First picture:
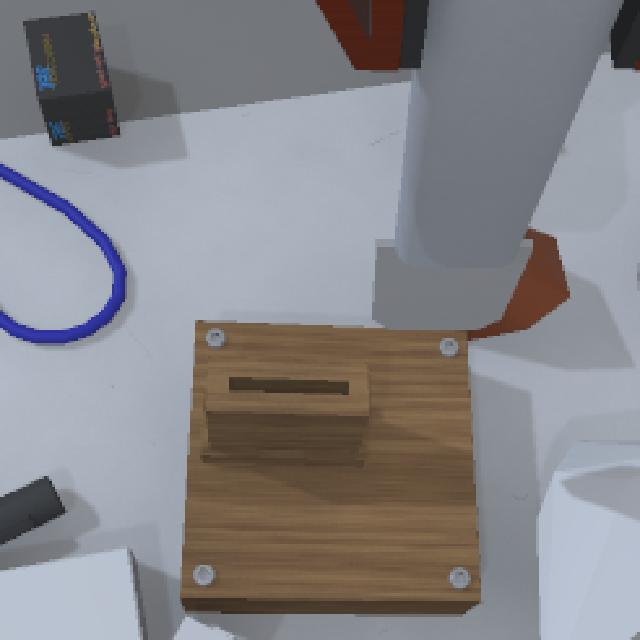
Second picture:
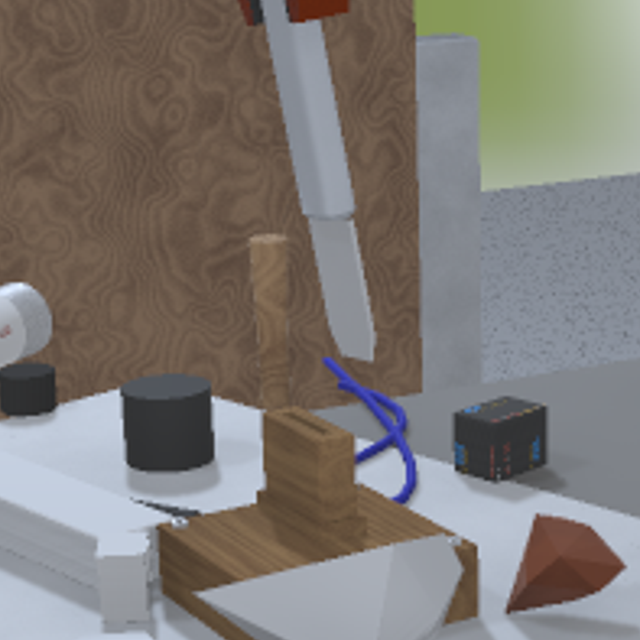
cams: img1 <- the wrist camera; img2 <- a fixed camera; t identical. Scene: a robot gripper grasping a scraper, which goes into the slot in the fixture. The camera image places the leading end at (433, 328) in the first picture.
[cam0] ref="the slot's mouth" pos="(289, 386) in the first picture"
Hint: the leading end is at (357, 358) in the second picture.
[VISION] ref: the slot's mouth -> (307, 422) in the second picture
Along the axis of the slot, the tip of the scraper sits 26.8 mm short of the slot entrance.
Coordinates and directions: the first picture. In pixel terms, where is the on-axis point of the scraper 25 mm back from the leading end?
(444, 283)
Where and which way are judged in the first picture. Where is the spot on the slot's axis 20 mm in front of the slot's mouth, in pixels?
(293, 349)
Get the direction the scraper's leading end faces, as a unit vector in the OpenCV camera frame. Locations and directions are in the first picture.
[0.00, 0.25, 0.97]
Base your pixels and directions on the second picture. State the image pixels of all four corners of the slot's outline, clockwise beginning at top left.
(281, 413), (291, 411), (333, 432), (323, 434)
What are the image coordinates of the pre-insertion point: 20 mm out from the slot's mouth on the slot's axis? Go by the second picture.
(304, 360)
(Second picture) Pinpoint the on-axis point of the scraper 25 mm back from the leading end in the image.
(341, 276)
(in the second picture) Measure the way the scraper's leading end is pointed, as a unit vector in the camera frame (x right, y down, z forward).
[0.17, 0.93, 0.32]
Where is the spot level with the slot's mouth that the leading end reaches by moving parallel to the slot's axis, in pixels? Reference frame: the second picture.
(359, 443)
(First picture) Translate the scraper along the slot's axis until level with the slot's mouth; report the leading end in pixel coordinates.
(411, 378)
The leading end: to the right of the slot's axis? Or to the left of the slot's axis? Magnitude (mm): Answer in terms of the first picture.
26.3 mm right
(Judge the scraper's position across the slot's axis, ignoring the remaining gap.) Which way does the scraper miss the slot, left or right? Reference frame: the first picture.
right
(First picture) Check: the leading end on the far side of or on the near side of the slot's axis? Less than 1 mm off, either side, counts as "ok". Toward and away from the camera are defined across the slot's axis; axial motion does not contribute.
far side
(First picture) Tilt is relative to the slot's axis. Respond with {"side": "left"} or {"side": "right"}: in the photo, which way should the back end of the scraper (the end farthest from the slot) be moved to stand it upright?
{"side": "right"}
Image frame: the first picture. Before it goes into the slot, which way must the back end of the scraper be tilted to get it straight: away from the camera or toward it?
The back end must be tilted 8° away from the camera.
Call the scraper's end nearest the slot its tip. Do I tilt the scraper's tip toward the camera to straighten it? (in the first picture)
Yes.
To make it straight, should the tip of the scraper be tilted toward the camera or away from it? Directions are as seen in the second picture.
The tip should be tilted 2° away from the camera.
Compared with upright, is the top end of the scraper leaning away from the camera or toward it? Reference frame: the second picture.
away
